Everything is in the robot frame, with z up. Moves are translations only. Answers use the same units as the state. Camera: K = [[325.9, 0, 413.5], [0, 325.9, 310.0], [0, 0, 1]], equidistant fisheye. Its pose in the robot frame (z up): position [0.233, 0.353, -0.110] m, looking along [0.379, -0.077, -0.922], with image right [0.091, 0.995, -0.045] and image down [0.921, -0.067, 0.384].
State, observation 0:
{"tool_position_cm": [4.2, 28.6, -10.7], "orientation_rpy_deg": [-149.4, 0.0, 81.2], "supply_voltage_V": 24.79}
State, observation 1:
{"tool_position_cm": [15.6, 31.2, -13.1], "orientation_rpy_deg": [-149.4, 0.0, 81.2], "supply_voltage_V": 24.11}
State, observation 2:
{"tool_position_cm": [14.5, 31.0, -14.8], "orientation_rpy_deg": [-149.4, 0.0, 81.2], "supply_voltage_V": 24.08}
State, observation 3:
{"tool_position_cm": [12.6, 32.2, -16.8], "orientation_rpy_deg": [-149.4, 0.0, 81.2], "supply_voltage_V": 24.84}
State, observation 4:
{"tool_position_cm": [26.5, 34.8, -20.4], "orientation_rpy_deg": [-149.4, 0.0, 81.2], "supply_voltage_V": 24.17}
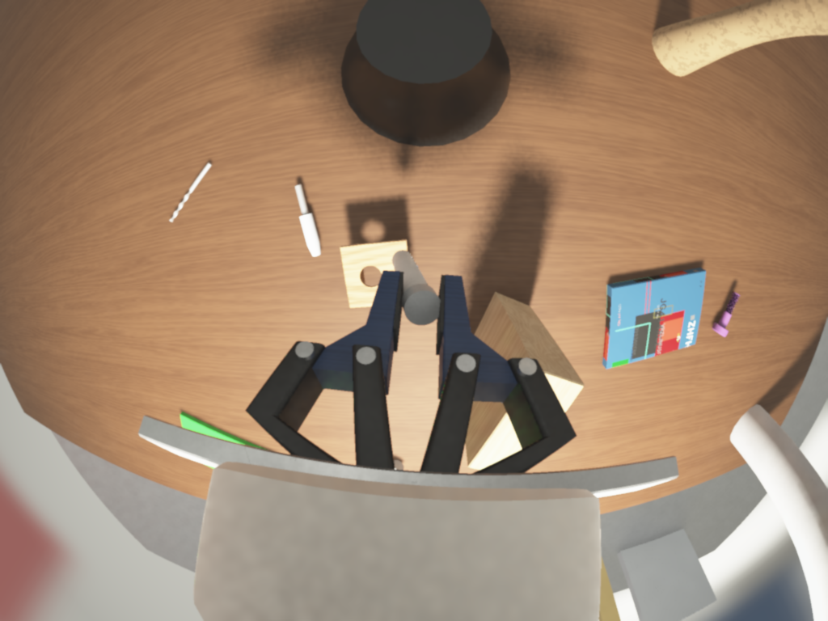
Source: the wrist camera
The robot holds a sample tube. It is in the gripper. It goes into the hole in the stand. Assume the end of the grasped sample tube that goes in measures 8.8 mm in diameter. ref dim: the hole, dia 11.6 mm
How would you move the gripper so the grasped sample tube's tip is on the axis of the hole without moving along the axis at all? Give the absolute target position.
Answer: [27.7, 32.9, -20.4]
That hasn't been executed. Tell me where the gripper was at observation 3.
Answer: [12.6, 32.2, -16.8]
